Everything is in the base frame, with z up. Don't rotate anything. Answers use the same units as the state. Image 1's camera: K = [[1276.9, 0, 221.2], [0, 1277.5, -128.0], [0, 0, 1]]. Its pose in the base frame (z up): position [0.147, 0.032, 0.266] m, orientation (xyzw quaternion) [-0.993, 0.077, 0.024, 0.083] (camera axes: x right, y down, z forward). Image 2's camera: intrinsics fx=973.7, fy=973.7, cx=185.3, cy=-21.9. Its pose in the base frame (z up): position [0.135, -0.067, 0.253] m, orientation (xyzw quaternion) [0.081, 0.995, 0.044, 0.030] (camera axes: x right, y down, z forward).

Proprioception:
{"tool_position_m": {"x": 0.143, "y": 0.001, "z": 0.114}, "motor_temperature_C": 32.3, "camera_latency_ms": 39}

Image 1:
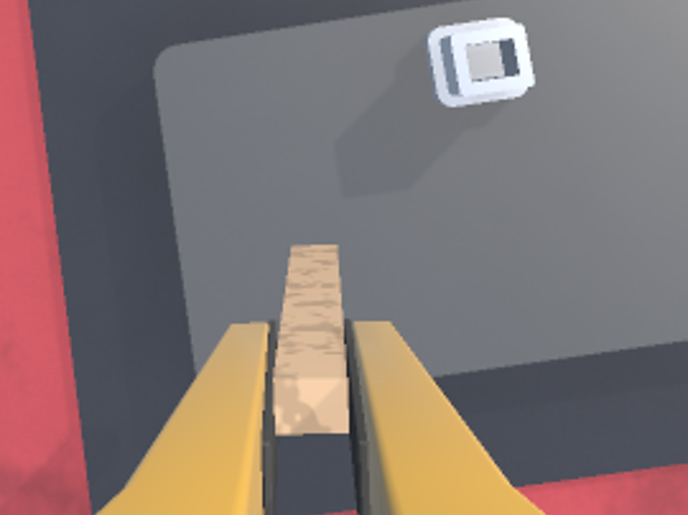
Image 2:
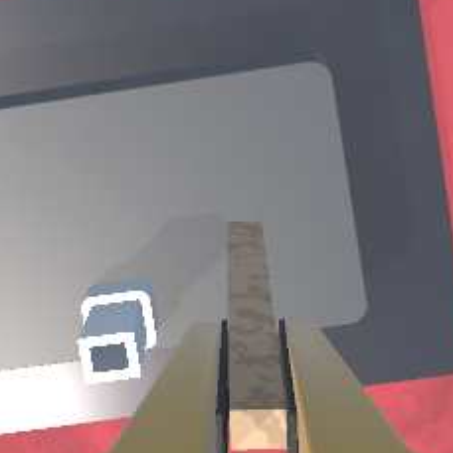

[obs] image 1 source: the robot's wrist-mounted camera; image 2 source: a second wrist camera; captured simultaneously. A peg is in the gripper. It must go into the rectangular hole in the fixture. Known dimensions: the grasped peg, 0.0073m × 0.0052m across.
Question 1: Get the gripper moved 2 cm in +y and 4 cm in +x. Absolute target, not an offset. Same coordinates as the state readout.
{"x": 0.183, "y": 0.021, "z": 0.114}
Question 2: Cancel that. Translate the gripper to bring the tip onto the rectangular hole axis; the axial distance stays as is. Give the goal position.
{"x": 0.178, "y": 0.028, "z": 0.114}
